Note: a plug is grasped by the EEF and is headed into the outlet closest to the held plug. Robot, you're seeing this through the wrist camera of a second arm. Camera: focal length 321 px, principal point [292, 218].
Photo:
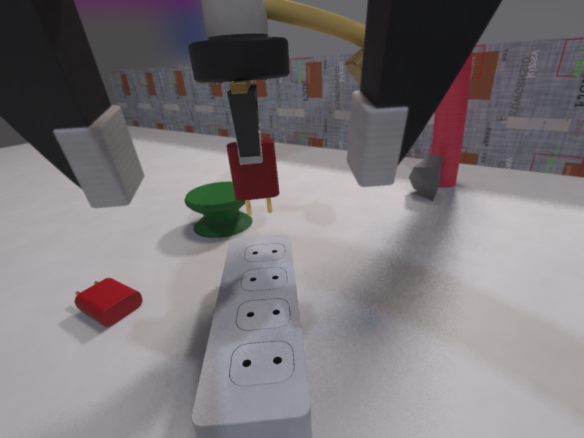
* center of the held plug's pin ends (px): [260, 213]
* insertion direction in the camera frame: [0.06, 0.90, 0.44]
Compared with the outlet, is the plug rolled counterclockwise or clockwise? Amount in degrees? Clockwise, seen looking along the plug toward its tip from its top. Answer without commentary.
counterclockwise, 1 deg
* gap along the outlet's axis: 41.4 mm
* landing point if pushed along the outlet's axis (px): [264, 251]
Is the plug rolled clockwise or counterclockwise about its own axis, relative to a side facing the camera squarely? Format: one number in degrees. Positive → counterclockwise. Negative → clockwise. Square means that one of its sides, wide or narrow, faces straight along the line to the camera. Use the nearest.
-3
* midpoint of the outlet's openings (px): [264, 252]
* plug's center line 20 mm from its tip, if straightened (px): [257, 193]
